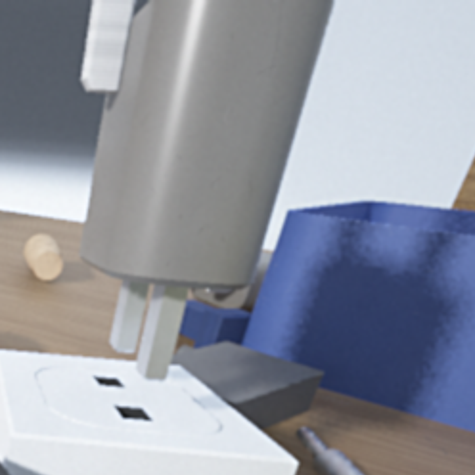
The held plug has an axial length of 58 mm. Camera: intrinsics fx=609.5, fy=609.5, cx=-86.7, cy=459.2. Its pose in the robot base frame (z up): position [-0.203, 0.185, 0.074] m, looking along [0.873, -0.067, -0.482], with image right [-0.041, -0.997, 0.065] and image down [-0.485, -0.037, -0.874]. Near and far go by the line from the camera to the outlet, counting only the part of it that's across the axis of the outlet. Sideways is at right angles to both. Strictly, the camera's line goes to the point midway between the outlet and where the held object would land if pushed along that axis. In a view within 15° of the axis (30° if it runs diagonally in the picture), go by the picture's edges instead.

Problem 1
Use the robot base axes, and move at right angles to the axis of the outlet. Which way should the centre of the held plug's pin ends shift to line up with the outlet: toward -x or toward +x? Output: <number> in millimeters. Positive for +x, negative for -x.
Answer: 6.2
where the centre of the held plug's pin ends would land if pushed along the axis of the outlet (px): (124, 405)
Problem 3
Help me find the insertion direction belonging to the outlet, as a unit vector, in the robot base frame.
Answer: [-0.08, 0.01, -1.00]
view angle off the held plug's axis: 77°
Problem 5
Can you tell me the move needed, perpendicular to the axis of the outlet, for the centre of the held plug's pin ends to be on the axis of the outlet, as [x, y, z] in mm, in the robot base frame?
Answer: [6.2, -1.2, -0.5]
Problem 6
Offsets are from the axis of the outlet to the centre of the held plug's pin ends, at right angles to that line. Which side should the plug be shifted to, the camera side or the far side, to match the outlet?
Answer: The far side, 6.2 mm.
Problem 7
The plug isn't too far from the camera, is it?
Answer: No, it isn't.
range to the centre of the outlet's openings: 14.1 cm
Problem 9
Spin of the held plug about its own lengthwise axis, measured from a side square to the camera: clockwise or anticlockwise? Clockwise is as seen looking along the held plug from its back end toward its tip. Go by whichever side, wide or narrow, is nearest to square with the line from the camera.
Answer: anticlockwise
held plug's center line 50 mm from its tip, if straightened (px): (199, 73)
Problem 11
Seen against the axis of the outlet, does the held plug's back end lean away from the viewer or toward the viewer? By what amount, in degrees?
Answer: 0°
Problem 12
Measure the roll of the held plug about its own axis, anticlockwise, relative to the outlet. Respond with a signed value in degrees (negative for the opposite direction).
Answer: 0
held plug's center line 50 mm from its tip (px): (199, 73)
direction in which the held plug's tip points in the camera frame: [-0.07, 0.91, 0.41]
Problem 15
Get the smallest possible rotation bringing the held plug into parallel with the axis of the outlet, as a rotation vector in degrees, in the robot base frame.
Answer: [0, 0, 0]
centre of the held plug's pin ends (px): (134, 361)
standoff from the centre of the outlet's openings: 9.3 mm
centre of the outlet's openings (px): (119, 396)
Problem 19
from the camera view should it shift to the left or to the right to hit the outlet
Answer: to the left
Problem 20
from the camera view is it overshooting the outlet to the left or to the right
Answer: to the right
